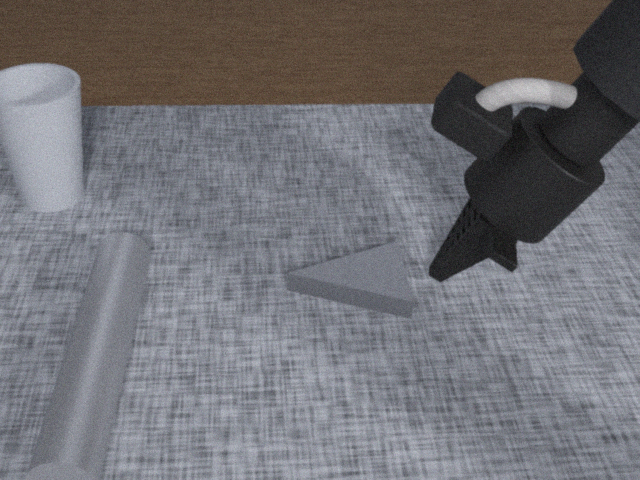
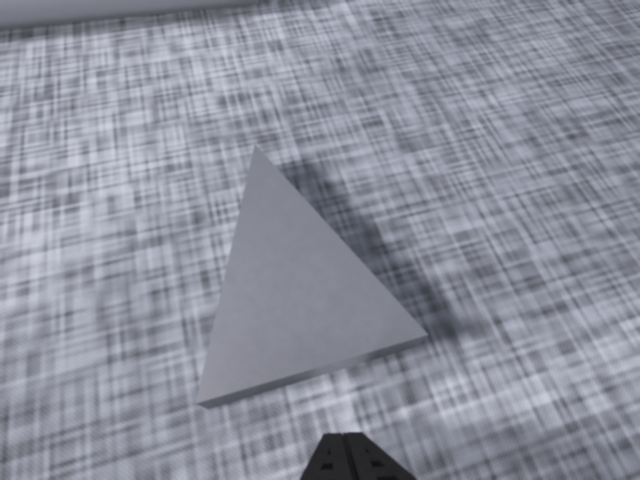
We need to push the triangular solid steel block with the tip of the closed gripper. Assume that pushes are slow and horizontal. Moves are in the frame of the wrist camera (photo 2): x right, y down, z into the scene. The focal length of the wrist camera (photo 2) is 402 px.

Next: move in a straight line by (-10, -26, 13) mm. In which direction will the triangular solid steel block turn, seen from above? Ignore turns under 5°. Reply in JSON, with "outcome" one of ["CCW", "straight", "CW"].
{"outcome": "straight"}

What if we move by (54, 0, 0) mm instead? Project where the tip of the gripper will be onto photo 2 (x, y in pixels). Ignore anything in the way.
(553, 451)

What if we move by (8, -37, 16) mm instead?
(366, 298)
